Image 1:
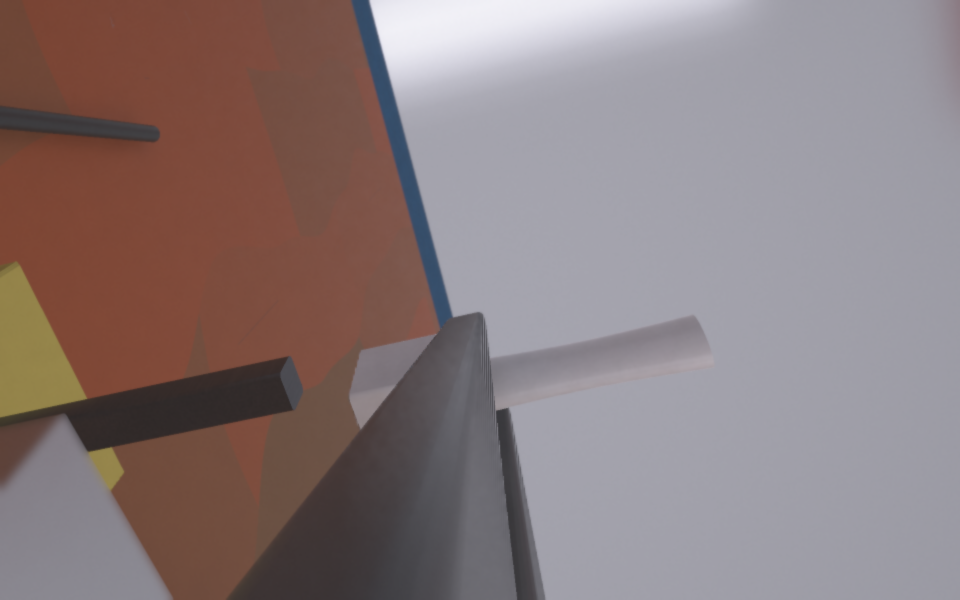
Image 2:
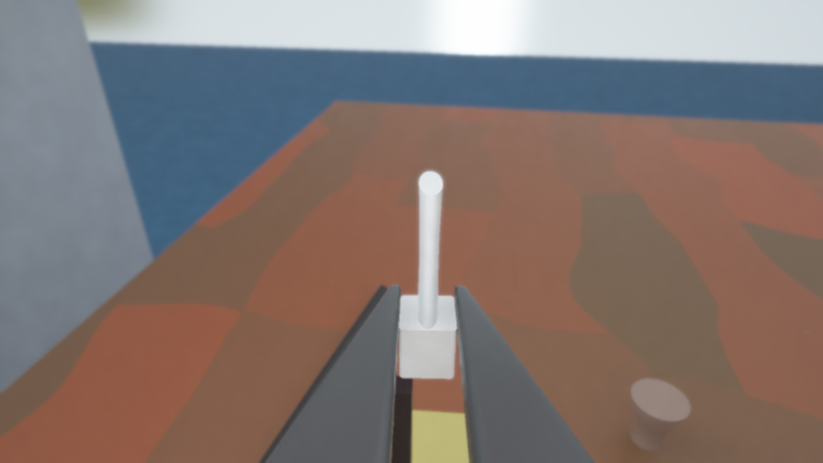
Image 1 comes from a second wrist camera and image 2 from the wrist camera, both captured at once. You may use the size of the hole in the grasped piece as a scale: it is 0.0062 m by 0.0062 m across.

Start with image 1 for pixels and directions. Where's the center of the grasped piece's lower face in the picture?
(367, 409)

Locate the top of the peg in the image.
(292, 382)

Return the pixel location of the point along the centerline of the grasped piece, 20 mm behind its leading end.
(513, 379)

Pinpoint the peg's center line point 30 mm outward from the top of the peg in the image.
(513, 336)

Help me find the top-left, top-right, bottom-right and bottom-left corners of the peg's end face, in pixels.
(290, 353), (304, 390), (294, 412), (279, 374)

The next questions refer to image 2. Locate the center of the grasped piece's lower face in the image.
(426, 359)

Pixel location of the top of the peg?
(400, 384)

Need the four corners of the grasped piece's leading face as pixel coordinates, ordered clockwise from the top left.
(401, 341), (451, 342), (454, 379), (399, 378)

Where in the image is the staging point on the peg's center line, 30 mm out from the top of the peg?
(399, 283)

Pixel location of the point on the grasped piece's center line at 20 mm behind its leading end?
(428, 289)

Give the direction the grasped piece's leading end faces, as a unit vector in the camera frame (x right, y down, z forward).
[0.00, 0.87, 0.48]

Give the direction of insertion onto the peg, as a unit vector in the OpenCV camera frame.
[0.00, 0.87, 0.49]

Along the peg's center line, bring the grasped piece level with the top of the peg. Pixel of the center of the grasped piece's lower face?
(425, 386)

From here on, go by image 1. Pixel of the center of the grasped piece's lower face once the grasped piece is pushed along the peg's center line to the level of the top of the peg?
(307, 421)

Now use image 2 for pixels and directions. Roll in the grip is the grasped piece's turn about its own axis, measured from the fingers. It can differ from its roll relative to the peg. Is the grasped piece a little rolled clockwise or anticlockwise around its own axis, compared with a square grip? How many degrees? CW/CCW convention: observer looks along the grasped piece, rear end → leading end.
0°

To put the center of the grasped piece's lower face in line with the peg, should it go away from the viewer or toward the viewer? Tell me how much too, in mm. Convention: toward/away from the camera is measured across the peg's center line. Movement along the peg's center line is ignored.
Away, 0.4 mm

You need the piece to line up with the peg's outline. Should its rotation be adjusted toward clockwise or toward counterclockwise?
It should be adjusted toward clockwise.

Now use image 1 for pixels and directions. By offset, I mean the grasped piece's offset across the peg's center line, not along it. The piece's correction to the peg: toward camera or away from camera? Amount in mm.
Toward camera, 2.9 mm.

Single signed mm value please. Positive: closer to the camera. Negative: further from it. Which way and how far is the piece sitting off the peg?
-2.9
